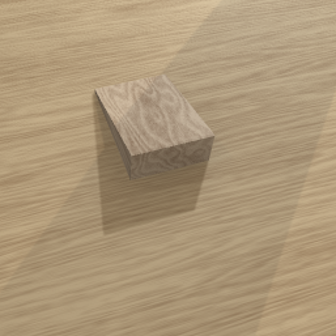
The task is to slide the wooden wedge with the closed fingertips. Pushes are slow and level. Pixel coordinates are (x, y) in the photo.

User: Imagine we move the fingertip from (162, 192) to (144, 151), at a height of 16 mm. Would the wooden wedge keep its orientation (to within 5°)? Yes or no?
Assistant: No
